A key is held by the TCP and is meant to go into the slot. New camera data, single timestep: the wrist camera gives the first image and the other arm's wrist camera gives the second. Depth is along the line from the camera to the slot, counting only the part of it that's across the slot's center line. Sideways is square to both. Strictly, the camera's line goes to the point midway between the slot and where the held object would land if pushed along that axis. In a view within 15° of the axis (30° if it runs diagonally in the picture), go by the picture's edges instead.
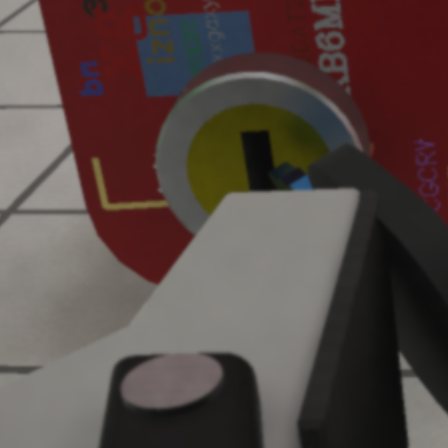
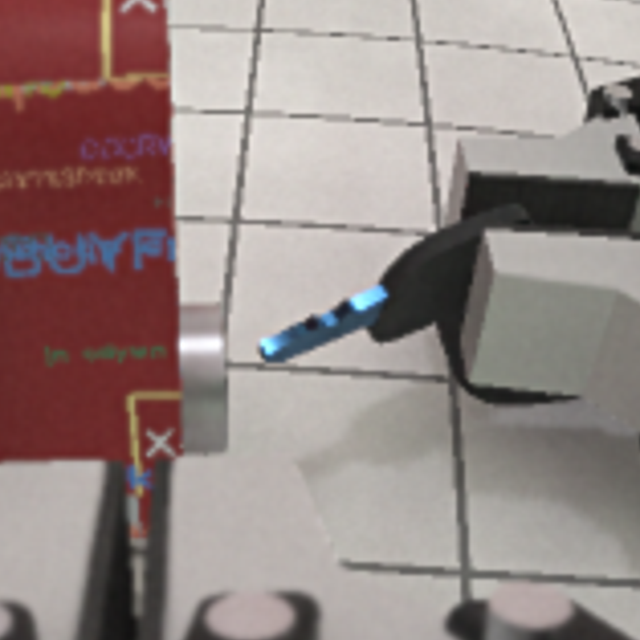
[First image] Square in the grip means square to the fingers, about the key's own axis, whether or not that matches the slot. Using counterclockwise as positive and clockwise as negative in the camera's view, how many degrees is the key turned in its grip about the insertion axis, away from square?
+19°

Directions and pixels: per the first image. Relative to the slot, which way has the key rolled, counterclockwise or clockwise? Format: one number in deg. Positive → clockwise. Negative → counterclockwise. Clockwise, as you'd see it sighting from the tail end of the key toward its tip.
-19

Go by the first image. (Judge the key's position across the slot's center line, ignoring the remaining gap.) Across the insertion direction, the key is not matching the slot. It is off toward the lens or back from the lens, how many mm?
Toward the lens, 2.7 mm.

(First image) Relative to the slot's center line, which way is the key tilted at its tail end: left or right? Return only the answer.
right

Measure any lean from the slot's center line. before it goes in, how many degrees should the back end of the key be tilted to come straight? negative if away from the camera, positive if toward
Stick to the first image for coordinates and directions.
-13°

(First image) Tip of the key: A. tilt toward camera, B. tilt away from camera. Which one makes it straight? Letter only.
A
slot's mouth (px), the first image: (261, 172)
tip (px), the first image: (282, 176)
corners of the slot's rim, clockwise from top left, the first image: (240, 131), (268, 129), (281, 211), (253, 213)
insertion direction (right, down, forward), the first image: [-0.05, -0.47, 0.88]
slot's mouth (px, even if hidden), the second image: (224, 377)
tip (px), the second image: (262, 352)
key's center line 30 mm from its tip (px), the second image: (443, 277)
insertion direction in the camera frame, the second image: [-1.00, 0.03, -0.01]
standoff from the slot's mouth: 5.1 mm
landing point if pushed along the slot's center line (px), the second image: (223, 353)
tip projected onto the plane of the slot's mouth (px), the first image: (289, 154)

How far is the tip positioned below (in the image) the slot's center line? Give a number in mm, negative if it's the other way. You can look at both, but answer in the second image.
-3.2

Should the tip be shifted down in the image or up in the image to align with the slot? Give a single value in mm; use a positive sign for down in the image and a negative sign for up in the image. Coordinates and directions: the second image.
3.2
